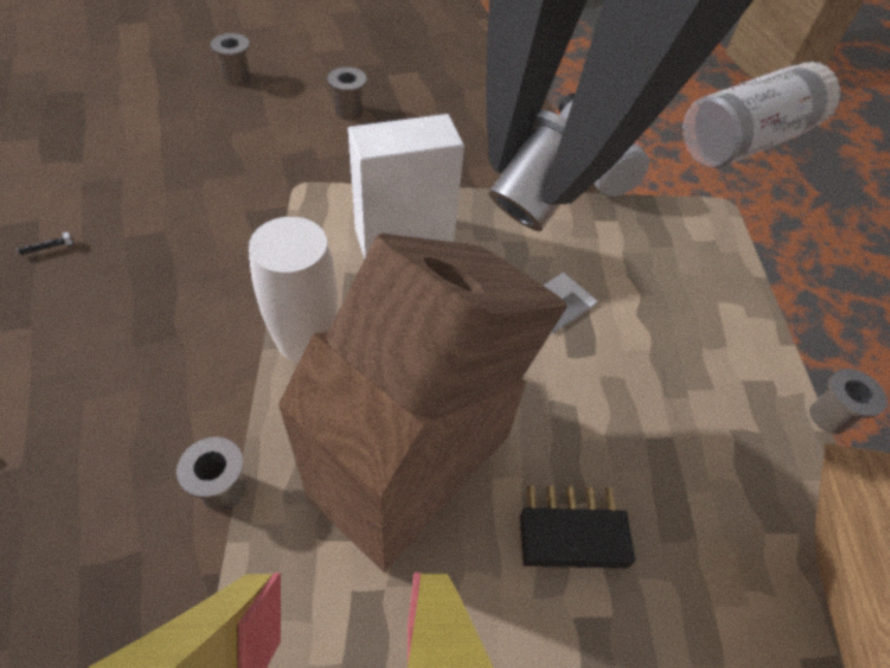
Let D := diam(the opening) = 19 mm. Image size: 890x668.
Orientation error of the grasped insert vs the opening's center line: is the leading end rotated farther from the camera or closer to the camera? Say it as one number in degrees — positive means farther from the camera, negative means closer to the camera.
-19
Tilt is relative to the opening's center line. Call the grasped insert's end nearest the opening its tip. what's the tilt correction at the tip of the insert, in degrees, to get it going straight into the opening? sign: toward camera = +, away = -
-19°
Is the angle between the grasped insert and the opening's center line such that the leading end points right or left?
Left
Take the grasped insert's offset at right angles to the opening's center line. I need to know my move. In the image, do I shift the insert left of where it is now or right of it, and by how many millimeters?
Left of it, 6.0 mm
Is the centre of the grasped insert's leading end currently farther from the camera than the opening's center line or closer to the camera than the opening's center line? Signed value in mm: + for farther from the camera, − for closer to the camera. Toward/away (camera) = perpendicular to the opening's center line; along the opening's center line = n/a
-3.9
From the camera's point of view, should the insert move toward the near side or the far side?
Toward the far side.
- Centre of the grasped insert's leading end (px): [515, 211]
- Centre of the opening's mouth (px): [454, 275]
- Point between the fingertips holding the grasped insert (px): [527, 187]
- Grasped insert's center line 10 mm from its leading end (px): [537, 180]
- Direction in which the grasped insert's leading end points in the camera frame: [-0.59, 0.81, -0.01]
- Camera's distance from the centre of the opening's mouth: 17.6 cm
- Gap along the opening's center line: 23.7 mm
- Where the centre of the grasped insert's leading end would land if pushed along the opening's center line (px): [471, 288]
